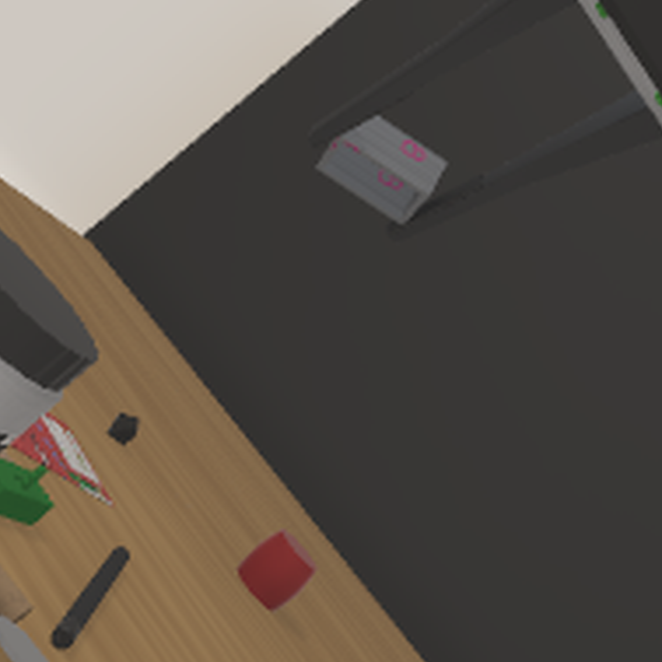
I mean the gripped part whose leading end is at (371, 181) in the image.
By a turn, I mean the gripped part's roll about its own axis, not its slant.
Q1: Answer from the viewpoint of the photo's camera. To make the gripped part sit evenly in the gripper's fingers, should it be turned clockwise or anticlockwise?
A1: Clockwise
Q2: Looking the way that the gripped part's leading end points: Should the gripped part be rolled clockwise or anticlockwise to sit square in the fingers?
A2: Anticlockwise
